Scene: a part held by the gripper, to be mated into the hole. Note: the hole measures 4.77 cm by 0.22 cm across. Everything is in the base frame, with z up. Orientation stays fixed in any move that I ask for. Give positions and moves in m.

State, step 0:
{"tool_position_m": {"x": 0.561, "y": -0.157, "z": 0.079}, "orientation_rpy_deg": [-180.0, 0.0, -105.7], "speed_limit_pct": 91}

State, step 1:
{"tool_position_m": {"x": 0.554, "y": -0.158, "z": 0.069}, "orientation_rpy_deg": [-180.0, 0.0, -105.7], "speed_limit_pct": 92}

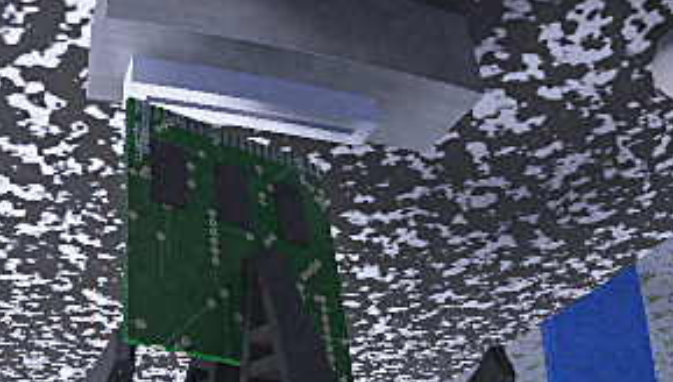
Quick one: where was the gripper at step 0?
{"x": 0.561, "y": -0.157, "z": 0.079}

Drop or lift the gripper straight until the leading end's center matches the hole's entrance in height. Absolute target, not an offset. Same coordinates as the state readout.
{"x": 0.554, "y": -0.158, "z": 0.063}
